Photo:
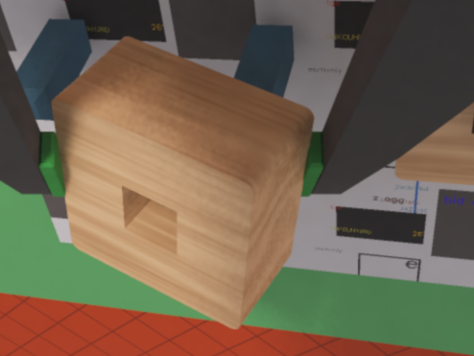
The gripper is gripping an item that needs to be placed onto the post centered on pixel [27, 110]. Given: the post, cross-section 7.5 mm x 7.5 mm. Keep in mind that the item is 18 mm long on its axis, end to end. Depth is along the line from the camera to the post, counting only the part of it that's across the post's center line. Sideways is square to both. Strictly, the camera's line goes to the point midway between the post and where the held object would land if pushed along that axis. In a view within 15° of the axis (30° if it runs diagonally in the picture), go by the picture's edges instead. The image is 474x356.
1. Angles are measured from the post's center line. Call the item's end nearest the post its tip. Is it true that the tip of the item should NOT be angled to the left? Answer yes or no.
no
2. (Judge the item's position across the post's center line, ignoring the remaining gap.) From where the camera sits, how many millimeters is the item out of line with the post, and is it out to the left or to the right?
32 mm, to the right
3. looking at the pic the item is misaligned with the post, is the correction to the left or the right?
to the left
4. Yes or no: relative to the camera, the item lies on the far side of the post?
No
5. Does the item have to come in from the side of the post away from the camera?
No
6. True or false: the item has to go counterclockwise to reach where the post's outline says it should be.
True.
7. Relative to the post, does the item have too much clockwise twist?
Yes.
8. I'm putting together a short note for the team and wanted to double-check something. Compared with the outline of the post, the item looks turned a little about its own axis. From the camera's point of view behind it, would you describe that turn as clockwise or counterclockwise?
Clockwise
